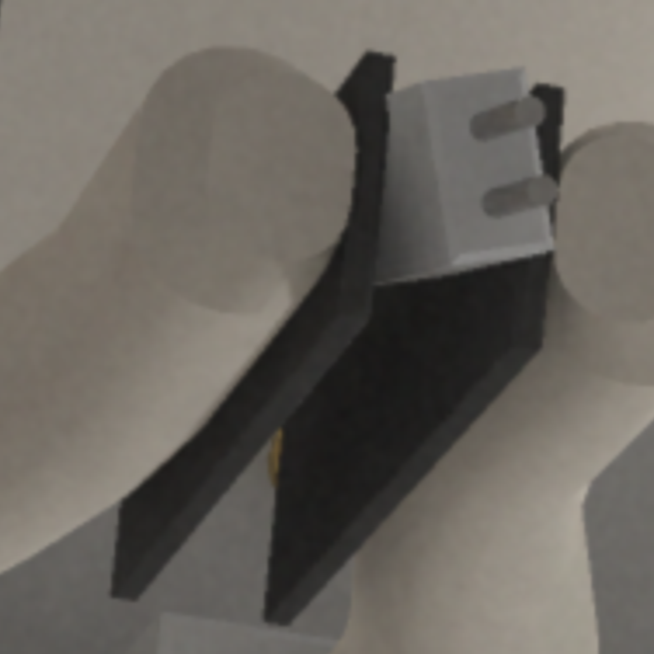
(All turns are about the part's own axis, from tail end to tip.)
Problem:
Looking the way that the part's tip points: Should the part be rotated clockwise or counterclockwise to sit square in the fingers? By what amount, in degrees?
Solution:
counterclockwise, 18.4 degrees

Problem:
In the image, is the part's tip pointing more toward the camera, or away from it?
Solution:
toward

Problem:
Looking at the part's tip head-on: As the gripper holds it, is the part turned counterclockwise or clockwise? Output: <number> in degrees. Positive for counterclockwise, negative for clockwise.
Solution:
18.4

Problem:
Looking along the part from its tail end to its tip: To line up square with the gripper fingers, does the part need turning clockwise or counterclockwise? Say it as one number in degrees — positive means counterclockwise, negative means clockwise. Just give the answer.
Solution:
18.4

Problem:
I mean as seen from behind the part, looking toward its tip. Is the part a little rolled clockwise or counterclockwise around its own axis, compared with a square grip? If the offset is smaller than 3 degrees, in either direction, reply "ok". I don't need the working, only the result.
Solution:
clockwise
